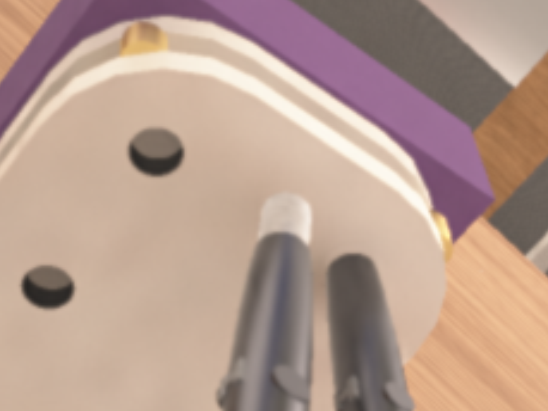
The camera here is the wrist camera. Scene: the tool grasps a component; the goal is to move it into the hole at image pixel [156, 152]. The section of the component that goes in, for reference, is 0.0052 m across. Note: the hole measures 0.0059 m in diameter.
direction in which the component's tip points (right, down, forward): [0.02, -0.49, 0.87]
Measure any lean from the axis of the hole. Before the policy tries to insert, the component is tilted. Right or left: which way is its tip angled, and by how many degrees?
Right, 6 degrees
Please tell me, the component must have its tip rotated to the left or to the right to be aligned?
To the left.
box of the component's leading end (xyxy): [261, 191, 311, 235]
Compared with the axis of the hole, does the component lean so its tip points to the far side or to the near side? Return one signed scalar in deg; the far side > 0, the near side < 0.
+3
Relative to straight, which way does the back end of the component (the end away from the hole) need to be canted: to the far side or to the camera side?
Far side
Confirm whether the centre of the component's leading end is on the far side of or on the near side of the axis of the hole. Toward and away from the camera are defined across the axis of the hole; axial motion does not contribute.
far side
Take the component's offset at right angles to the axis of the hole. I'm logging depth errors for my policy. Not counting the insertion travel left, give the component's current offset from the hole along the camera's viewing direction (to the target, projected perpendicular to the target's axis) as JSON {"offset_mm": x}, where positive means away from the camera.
{"offset_mm": 5}
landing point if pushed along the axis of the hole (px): (284, 190)
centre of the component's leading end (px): (286, 213)
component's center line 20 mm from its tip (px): (276, 313)
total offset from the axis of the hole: 14 mm
